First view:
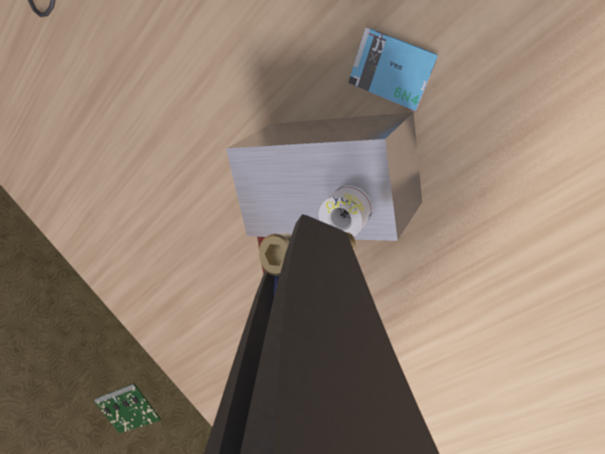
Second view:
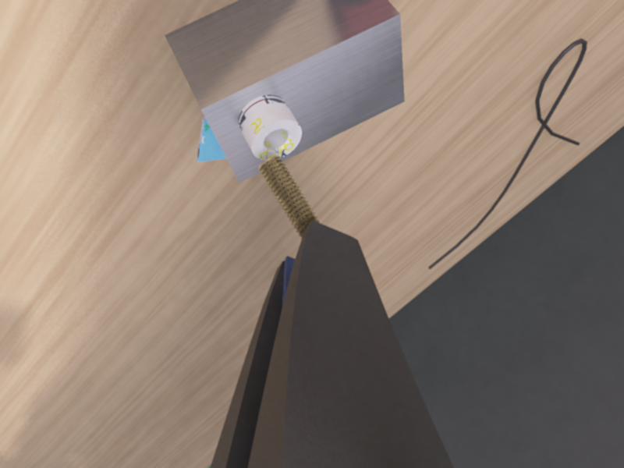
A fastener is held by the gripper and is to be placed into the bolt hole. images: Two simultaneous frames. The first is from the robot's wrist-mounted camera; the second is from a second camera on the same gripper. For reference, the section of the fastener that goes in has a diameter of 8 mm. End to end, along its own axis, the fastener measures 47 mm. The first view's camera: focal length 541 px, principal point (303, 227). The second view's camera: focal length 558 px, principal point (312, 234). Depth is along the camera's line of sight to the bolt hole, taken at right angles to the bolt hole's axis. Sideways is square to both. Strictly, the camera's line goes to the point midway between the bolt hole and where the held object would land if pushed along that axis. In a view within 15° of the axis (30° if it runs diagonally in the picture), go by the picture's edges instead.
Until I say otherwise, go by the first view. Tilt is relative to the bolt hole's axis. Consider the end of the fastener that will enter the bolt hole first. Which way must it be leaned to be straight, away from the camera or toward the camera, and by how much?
Toward the camera, 12°

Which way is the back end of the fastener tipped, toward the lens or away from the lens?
Toward the lens

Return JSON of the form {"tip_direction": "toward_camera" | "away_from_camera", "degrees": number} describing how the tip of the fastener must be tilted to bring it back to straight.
{"tip_direction": "toward_camera", "degrees": 12}

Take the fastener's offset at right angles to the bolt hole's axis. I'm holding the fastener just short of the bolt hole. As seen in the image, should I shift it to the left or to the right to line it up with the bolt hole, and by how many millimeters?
To the left, 7.7 mm

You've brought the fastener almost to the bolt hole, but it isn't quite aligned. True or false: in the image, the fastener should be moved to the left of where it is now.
True

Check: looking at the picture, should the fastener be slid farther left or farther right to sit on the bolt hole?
Farther left

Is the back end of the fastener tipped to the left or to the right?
left
